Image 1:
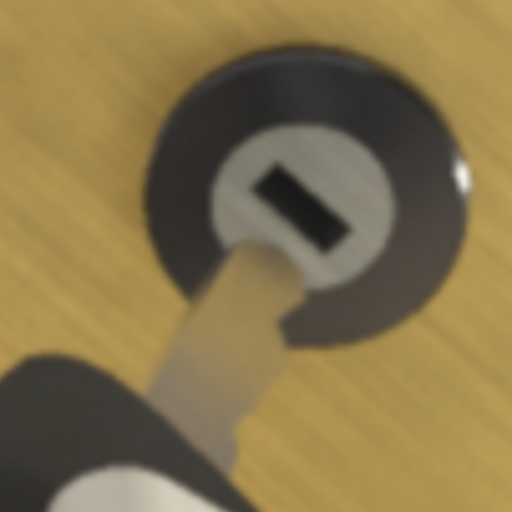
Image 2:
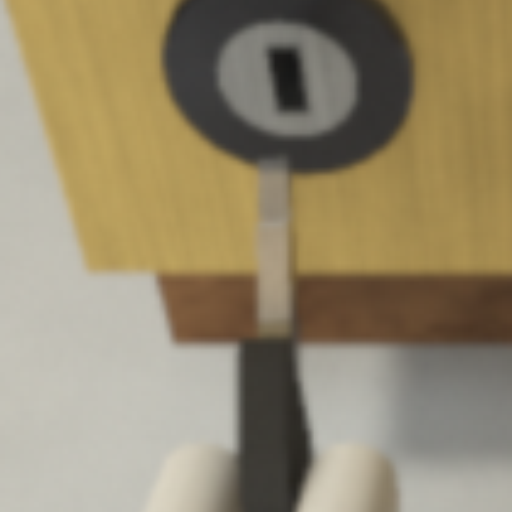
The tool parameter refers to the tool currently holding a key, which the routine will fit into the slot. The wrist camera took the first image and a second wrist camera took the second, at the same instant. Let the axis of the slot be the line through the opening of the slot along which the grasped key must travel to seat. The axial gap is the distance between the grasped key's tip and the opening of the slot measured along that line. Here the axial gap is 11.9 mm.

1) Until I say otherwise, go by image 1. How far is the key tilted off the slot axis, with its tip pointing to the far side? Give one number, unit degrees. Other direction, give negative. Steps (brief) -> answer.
If it were straight, the key would be seen about 25° from end-on
It's seen about 29° from end-on
Its back end leans 29 - 25 = 4° to the far side, so its tip points to the near side
So: -4
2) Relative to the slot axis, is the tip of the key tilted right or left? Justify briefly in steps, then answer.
Tip at x=278, y=267
20 mm back along its center line: x=199, y=407
If it were straight, that would be at x=245, y=404
The difference has a component of 44.8 px left
At about 16.79 px/mm, that's 44.8 / 16.79 = 2.7 mm
Its back end leans asin(2.7 / 20) = 8° that way, so its tip points right
So: right
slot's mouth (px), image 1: x=301, y=208
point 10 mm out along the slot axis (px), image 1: x=289, y=263
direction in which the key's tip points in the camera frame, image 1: [0.39, -0.44, 0.81]
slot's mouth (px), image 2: x=287, y=80
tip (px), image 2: x=275, y=167
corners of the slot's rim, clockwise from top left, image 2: x=265, y=46, x=299, y=46, x=310, y=113, x=276, y=113
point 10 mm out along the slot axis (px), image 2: x=276, y=146
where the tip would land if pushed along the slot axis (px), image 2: x=289, y=87
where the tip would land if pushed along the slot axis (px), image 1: x=293, y=202
